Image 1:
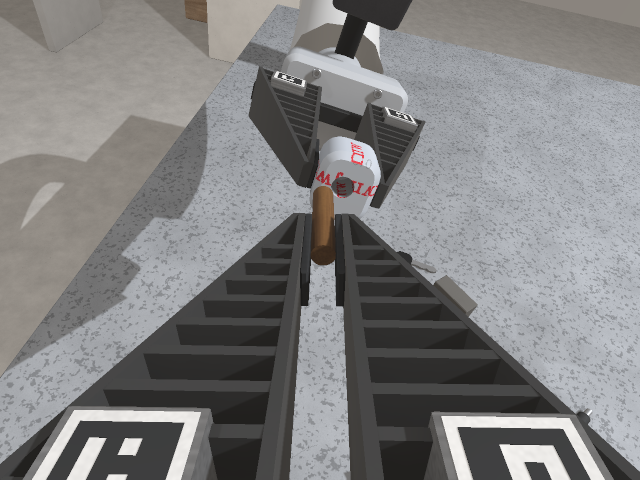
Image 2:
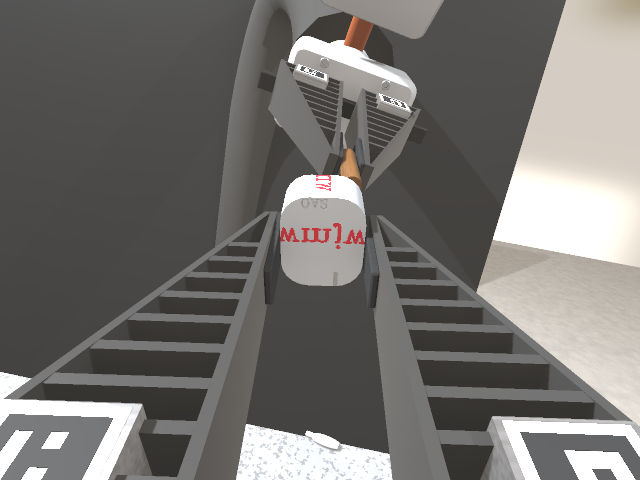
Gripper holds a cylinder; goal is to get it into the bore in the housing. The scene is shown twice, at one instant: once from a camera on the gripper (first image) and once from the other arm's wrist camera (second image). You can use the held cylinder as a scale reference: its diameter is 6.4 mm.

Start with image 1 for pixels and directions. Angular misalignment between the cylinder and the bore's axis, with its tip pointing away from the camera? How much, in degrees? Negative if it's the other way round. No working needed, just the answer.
-2

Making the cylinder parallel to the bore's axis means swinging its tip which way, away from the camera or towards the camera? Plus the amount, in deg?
2° away

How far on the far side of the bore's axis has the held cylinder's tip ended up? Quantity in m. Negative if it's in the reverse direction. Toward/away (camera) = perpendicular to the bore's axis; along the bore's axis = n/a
-0.005

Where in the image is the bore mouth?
(342, 187)

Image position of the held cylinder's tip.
(323, 195)

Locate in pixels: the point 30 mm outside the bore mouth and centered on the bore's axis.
(346, 232)

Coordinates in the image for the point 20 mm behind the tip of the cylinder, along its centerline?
(323, 230)

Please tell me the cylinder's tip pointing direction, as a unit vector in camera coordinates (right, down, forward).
[0.00, -0.58, 0.82]

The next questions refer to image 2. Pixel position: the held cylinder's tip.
(352, 185)

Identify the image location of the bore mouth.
(327, 211)

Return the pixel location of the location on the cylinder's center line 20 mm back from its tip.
(348, 165)

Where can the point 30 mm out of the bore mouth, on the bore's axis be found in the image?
(328, 173)

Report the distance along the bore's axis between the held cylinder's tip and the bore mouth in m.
0.015 m

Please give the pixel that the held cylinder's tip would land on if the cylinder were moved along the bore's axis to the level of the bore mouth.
(354, 206)

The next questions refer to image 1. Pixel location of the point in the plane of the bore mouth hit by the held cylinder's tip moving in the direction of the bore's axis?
(323, 176)

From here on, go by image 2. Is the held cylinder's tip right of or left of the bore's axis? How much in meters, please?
0.008 m right
